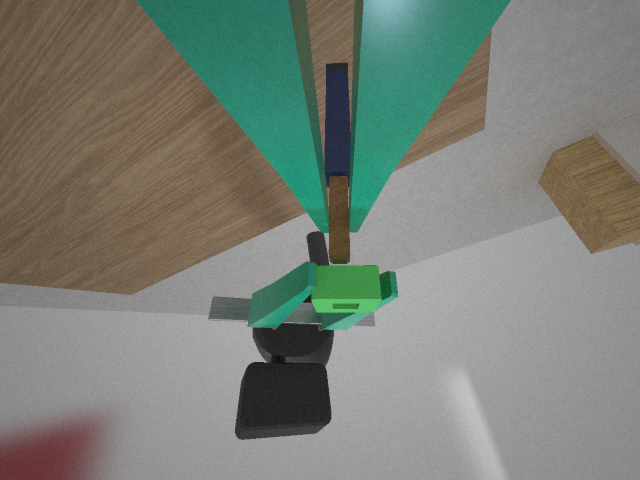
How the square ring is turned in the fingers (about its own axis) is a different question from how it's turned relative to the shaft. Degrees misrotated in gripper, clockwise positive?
-21°

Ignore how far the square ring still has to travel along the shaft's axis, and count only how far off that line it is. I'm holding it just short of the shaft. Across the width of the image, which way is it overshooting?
To the right.

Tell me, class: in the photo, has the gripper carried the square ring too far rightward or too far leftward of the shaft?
It has carried it too far rightward.

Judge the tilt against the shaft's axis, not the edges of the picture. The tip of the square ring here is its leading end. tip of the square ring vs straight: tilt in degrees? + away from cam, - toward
+2°

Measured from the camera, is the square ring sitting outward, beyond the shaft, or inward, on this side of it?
Outward

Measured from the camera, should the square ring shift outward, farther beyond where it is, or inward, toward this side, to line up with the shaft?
Inward

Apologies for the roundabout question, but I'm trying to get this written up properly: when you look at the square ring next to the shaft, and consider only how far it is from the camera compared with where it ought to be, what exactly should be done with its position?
Move it closer to the camera
